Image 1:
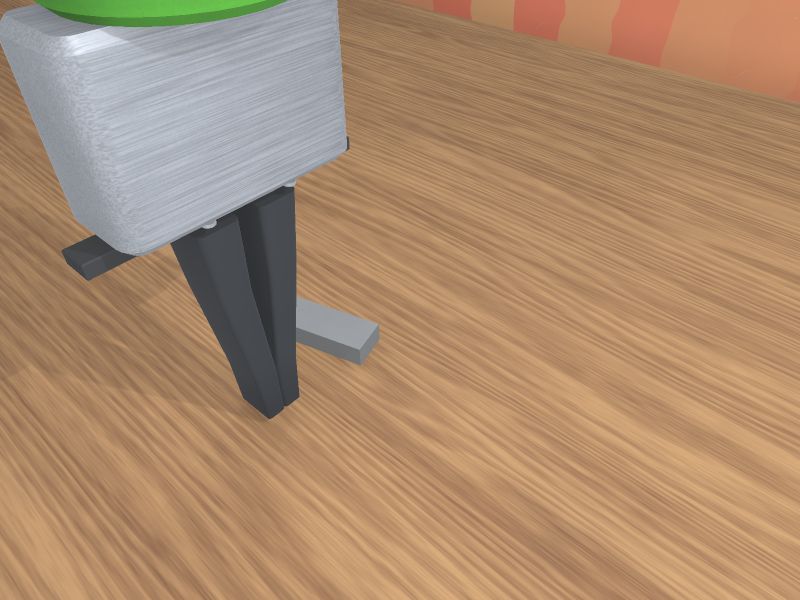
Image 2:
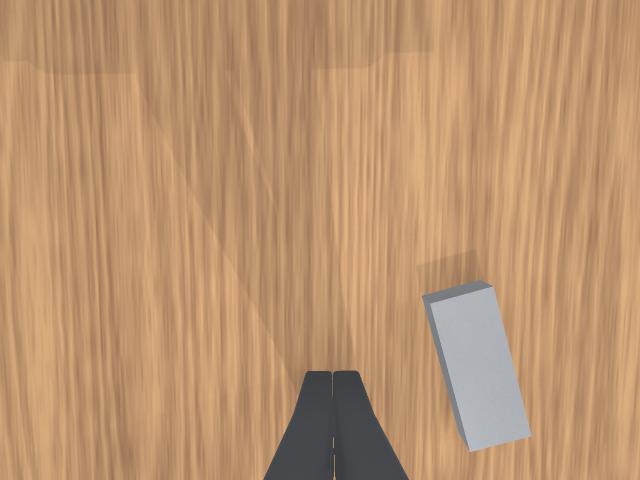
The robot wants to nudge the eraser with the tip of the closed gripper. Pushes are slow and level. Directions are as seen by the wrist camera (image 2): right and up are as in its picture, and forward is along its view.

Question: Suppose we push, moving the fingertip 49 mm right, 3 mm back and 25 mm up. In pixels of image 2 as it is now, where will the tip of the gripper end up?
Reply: (476, 330)

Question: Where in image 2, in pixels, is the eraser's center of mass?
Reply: (474, 363)

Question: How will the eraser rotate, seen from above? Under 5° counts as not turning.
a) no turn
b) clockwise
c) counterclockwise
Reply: b
